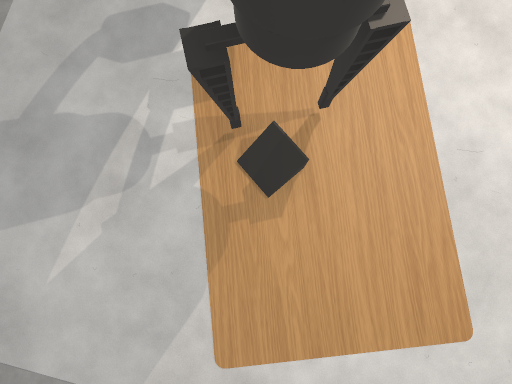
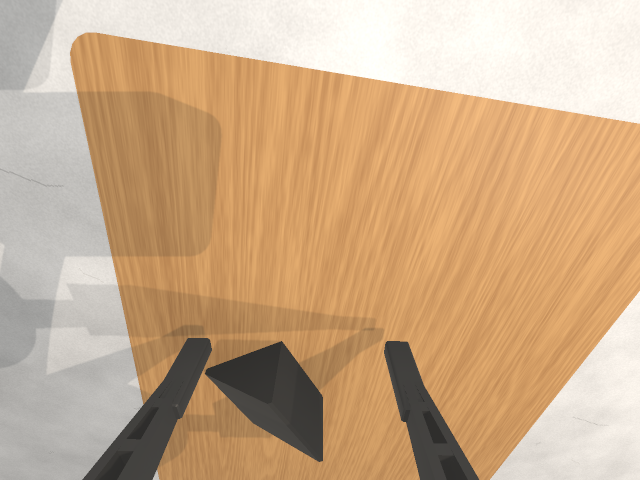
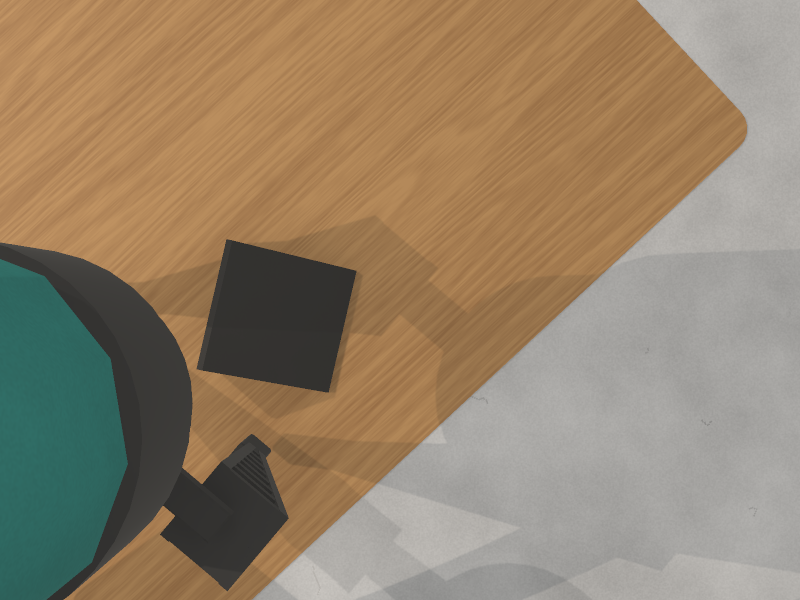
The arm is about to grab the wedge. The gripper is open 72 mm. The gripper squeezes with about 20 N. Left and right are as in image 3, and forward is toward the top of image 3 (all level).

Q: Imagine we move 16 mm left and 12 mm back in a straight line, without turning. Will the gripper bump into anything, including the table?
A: No.
